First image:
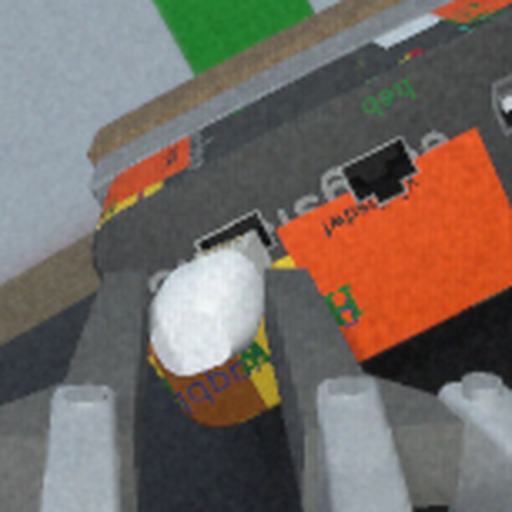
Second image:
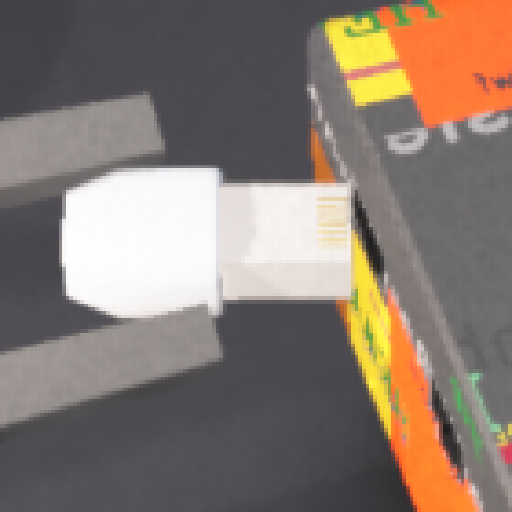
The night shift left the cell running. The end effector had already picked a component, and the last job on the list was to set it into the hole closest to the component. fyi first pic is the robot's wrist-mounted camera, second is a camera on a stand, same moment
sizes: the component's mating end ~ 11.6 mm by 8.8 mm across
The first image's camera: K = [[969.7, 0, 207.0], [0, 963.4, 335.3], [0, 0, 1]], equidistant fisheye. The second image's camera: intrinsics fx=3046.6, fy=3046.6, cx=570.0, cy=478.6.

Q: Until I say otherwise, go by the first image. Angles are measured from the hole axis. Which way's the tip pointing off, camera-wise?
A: Toward the camera.
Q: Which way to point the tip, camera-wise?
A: Away from the camera.
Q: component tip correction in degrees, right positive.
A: -15
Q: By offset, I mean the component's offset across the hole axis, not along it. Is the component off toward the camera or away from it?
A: away
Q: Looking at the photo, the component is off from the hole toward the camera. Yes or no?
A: No
